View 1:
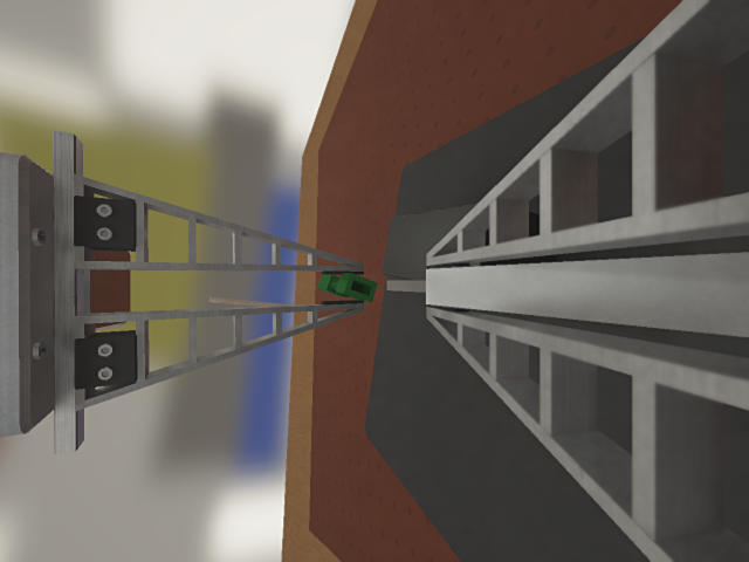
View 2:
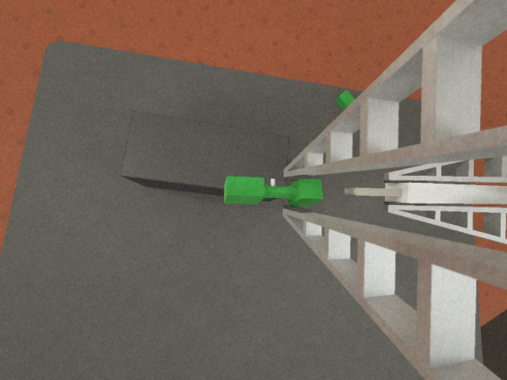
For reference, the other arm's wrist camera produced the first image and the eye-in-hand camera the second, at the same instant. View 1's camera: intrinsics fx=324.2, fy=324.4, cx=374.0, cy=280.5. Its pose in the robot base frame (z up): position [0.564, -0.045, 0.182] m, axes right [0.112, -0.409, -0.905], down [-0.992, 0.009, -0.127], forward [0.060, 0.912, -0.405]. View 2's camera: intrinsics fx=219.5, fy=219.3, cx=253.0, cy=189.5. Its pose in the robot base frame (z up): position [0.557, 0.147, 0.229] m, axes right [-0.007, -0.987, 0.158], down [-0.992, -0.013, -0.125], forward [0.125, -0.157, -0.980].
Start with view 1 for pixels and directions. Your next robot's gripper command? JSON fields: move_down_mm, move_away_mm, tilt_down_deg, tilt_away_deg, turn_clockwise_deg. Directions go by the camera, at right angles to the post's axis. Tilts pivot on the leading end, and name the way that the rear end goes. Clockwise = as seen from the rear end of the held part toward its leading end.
{"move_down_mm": -1.6, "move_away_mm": 4.5, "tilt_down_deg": 1, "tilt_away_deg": -1, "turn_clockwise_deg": 19}
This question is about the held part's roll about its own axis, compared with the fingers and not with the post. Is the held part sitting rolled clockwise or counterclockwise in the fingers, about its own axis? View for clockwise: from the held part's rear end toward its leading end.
counterclockwise
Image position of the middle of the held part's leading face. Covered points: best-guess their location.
(361, 287)
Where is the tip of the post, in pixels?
(395, 285)
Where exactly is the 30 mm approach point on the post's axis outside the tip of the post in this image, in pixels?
(363, 284)
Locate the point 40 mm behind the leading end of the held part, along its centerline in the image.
(333, 285)
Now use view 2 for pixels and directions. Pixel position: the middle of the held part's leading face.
(314, 193)
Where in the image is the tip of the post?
(348, 191)
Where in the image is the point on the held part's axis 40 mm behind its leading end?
(236, 190)
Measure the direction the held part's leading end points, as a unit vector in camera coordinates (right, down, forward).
[0.98, 0.03, 0.20]
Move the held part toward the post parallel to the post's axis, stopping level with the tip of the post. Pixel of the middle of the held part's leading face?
(354, 194)
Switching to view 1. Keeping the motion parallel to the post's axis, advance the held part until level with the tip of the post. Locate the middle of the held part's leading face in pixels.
(385, 288)
